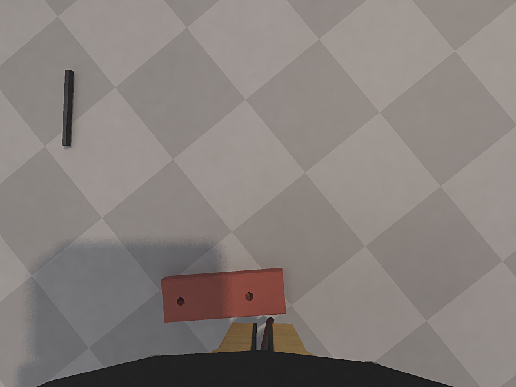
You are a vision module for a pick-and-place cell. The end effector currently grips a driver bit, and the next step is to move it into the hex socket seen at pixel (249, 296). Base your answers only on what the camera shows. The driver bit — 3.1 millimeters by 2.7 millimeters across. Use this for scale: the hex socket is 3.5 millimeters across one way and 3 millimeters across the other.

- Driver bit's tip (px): [270, 320]
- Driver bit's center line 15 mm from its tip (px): [266, 344]
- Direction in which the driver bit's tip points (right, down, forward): [0.15, -0.01, 0.99]
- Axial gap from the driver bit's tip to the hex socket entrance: 0.3 mm
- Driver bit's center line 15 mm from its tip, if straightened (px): [271, 344]
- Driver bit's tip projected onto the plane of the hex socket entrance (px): [270, 320]

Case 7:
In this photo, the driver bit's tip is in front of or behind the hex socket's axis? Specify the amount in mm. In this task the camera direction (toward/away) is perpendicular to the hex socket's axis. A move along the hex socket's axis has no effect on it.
Behind, 8.5 mm

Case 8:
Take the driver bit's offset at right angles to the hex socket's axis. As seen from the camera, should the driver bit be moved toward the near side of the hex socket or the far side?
near

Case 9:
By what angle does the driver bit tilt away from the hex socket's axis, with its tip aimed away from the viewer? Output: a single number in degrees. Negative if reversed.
-1

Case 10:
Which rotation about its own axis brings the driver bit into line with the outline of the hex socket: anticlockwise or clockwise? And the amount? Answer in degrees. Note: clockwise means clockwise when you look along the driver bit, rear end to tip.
Hard to tell from this view: probably between 1° anticlockwise and 30° anticlockwise. I'd look again from closer, or from another side.

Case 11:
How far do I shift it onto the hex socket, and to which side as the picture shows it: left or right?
8.4 mm to the left

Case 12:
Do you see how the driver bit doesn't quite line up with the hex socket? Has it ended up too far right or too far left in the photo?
It's ended up too far right.

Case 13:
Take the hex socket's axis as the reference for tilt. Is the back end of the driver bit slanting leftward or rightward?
It slants leftward.

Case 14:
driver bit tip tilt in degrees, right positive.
7
